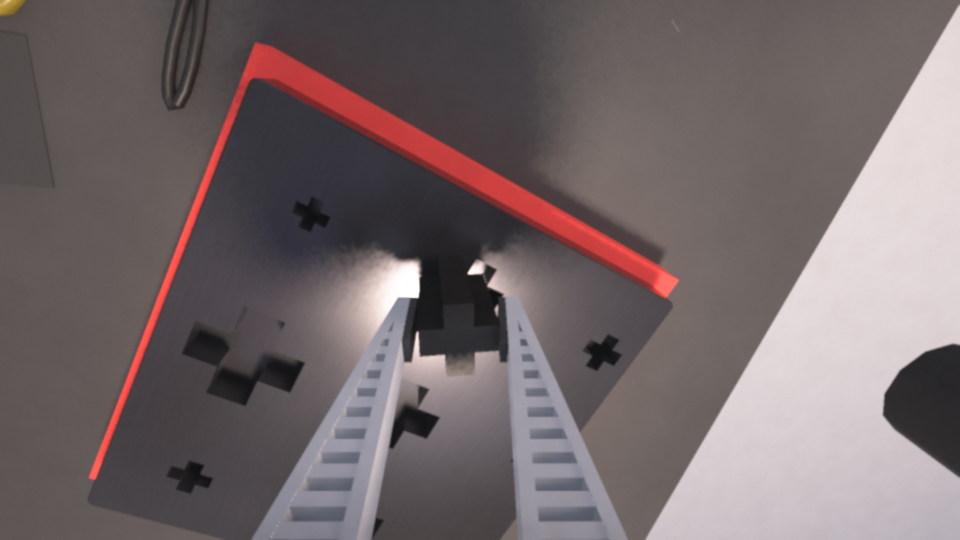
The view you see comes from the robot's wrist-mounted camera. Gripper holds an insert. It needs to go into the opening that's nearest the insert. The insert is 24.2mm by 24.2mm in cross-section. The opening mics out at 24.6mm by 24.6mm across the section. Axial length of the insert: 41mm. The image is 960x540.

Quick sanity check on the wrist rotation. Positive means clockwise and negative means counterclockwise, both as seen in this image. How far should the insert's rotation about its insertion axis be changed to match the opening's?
31°
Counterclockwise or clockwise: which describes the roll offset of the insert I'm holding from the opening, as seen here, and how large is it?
Counterclockwise, 31°.
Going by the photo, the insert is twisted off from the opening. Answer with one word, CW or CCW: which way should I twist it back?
CW
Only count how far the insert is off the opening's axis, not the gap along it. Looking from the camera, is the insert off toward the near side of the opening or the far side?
Near side
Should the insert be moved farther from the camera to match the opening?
Yes
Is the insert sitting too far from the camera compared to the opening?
No
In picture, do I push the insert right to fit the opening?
Yes
